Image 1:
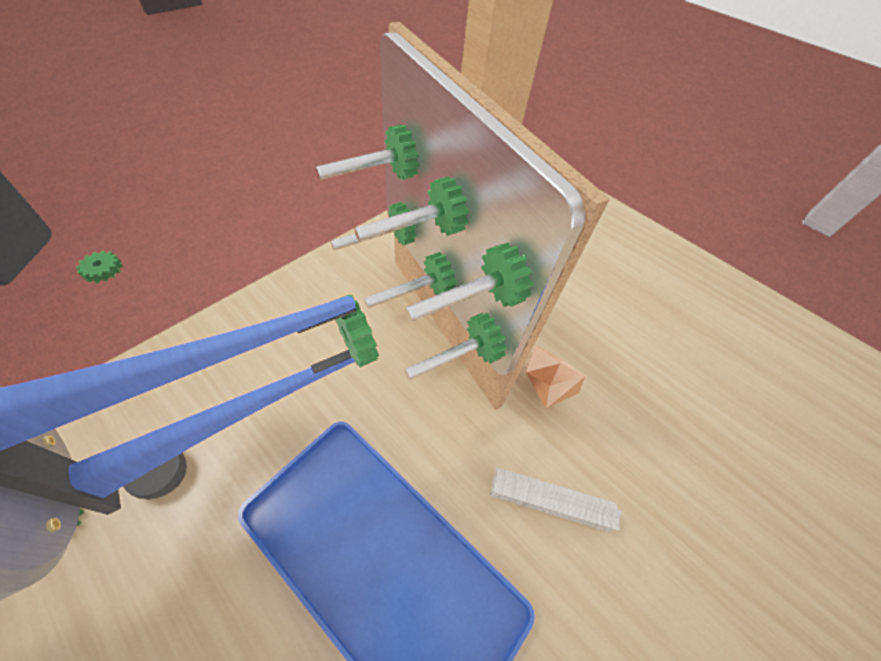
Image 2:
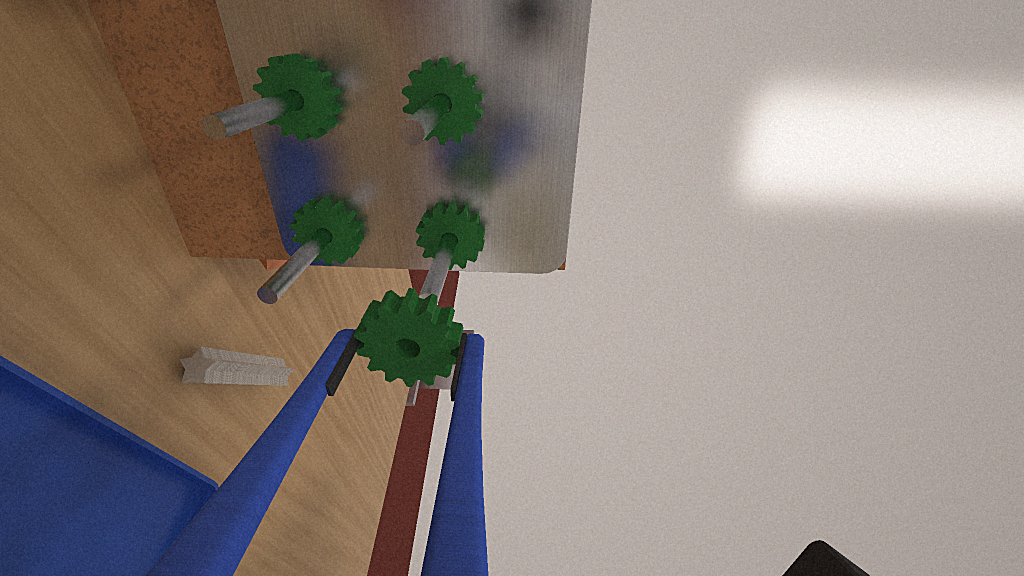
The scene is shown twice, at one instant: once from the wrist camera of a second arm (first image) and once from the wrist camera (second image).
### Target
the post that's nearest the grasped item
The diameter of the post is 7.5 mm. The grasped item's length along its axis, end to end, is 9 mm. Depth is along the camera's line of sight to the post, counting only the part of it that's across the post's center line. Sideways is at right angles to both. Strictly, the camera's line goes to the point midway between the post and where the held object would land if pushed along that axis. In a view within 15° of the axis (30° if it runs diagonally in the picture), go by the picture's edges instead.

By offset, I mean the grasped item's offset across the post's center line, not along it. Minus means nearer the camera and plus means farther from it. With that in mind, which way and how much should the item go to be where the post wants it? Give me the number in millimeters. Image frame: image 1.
-2 mm

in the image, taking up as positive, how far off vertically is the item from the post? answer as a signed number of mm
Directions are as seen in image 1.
+3 mm

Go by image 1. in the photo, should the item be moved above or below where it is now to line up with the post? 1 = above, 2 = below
2
